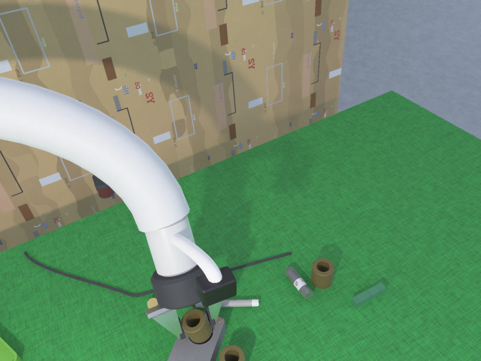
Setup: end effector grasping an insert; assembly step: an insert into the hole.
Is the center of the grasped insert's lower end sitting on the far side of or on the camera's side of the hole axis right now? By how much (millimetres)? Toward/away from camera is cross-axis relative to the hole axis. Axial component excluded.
camera's side, 0.3 mm
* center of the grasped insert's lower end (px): (200, 330)
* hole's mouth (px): (200, 332)
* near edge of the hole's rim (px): (203, 343)
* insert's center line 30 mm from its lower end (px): (193, 320)
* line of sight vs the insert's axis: 29 degrees
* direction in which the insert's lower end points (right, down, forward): [0.22, 0.67, 0.71]
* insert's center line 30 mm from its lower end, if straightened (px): (197, 318)
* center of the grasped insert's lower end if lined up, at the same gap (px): (200, 330)
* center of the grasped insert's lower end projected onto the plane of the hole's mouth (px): (200, 332)
